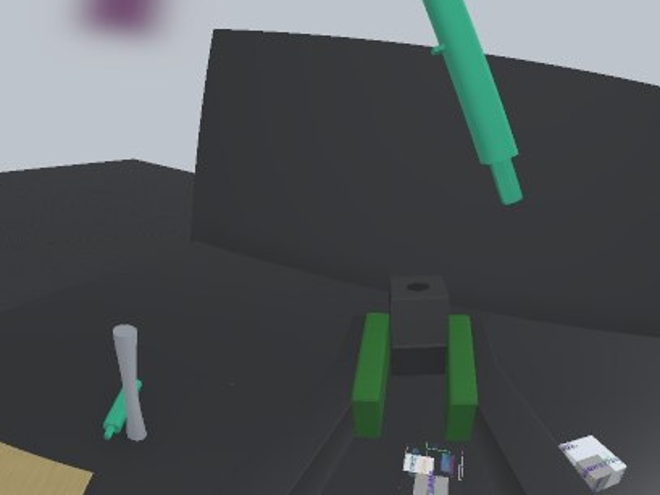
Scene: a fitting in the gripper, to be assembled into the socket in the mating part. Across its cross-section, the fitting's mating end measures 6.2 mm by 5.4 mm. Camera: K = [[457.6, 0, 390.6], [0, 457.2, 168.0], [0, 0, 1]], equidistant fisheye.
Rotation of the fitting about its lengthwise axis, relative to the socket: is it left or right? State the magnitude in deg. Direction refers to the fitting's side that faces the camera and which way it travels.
Can't tell exactly from this view: probably between 25° left and 9° right. I'd look again from closer, or from another side.

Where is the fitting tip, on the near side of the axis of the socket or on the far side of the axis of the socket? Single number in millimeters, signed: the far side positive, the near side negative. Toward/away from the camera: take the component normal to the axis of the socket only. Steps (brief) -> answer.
Tip at (512, 201), socket at (417, 286)
Gap along the axis ≈ 21.0 mm
Pushed straight in, it lands at (508, 273)
Its miss has a component of 15.1 px to the far side
Scale that way ≈ 1.33 px/mm
Offset = 15.1 / 1.33 = 11.4 mm
Final answer: 11.4

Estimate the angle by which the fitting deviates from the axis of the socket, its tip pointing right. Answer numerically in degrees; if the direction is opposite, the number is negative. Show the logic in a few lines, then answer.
Tip at (512, 201)
50 mm back along its center line: (452, 27)
If it were straight, that would be at (512, 16)
The difference has a component of 60.1 px left
At about 3.69 px/mm, that's 60.1 / 3.69 = 16.3 mm
Its rear end leans asin(16.3 / 50) = 19° that way, so its tip points right
Final answer: 19

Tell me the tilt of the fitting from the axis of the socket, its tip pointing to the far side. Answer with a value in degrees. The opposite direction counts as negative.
-2

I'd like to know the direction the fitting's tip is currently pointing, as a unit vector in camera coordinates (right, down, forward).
[0.33, 0.94, 0.04]

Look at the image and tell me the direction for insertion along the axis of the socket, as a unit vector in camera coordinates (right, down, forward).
[0.01, 0.99, 0.13]

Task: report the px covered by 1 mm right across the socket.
3.8
